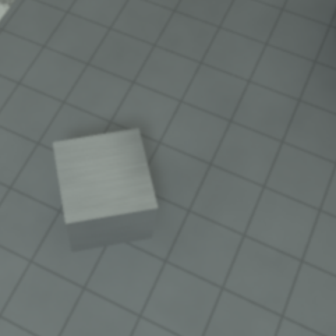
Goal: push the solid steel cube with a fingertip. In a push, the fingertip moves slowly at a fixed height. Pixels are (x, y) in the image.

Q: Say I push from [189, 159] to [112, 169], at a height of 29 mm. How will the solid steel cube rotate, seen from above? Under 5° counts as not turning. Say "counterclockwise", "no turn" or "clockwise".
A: counterclockwise
